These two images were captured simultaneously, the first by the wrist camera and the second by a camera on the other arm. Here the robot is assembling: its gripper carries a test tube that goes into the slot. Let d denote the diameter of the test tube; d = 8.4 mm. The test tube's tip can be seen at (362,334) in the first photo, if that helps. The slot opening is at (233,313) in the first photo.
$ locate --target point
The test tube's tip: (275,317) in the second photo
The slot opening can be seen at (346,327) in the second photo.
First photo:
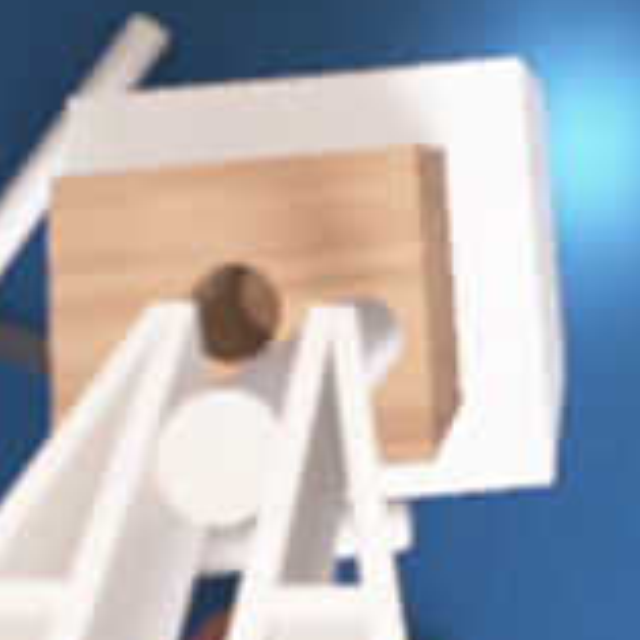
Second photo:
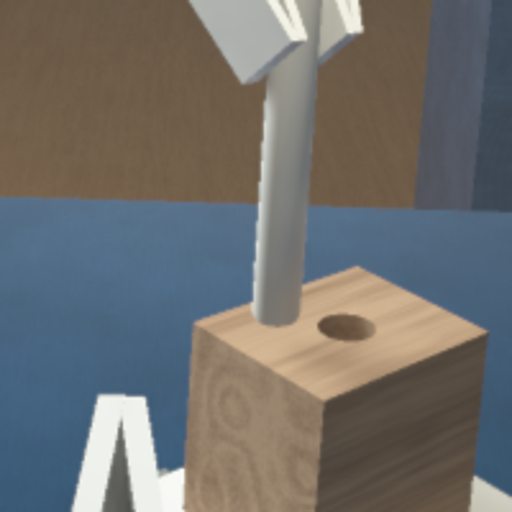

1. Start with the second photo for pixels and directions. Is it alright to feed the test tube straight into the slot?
No. Move the test tube 12.7 mm to the right and 8.5 mm further from the camera. Then push it straight in.
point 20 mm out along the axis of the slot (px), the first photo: (182,337)
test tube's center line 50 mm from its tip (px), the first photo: (256,427)
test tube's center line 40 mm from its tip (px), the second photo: (290,98)
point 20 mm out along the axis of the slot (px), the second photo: (355,224)
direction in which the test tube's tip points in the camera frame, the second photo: [-0.08, 0.97, 0.22]
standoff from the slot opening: 5.2 mm
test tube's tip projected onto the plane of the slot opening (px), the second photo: (273,344)
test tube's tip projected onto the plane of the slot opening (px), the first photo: (370,328)
